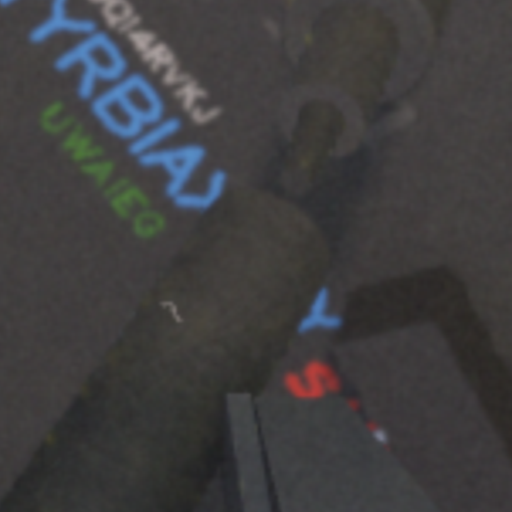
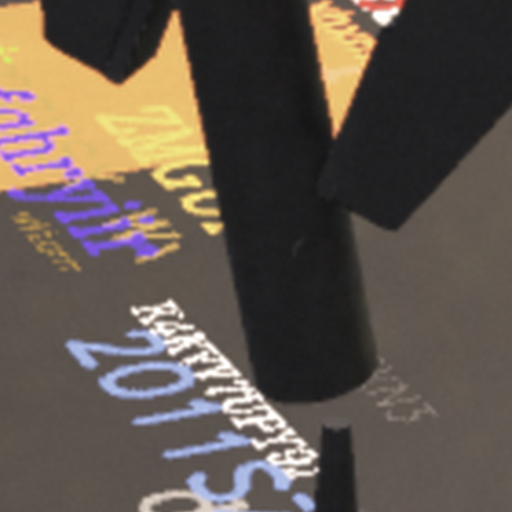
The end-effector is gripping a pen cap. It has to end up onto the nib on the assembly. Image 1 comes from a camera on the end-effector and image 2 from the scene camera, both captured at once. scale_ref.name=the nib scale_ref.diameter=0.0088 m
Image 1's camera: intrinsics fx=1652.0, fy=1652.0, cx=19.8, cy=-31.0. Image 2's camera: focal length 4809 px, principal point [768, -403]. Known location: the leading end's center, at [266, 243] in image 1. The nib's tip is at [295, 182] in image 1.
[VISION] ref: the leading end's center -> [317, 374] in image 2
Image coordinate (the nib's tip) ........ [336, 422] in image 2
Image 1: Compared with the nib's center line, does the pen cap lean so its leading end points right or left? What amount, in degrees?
Right, 7 degrees
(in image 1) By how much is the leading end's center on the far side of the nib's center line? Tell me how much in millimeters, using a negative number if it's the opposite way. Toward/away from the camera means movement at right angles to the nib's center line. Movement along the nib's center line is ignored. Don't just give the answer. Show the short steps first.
Image 1: leading end at [266, 243], nib at [295, 182]
Image 2: leading end at [317, 374], nib at [336, 422]
Let g be the gap along the axis, d the offset away from image 1's camera, and s the offset to the right in image 1
s ≈ -0.2 mm
In image 1 it looks 5.6 mm out along the axis: 0.58 g + 0.81 d = 5.6
In image 2 it looks 4.4 mm out along the axis: 0.9 g - 0.34 d - 0.25 s = 4.4
Solving: g = 5.9 mm, d = 2.7 mm
Answer: 2.7
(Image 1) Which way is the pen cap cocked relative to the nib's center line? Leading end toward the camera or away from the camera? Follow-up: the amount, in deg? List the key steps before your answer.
If it were straight, the pen cap would be seen about 38° from end-on
It's seen about 47° from end-on
Its back end leans 47 - 38 = 9° away from the camera, so its leading end points toward the camera
Answer: Toward, 9 degrees
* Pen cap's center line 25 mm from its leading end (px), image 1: [131, 455]
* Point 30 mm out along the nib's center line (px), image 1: [198, 411]
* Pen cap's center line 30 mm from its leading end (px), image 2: [257, 77]
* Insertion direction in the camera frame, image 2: [-0.03, 0.96, 0.27]
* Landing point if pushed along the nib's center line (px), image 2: [317, 432]
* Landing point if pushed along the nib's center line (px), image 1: [283, 205]
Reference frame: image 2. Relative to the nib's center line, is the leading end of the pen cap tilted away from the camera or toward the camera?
Away
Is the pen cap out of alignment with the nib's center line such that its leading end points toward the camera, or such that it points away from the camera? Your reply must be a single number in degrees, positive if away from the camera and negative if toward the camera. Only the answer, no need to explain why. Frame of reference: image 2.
3
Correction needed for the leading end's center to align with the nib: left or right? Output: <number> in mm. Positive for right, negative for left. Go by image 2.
1.8
